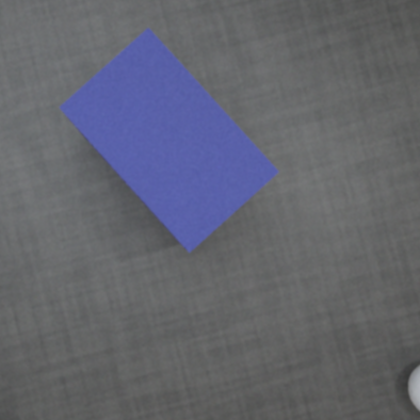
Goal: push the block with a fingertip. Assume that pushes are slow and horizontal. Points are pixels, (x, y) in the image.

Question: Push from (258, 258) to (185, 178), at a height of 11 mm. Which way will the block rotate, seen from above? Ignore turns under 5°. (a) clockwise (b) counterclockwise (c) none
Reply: c
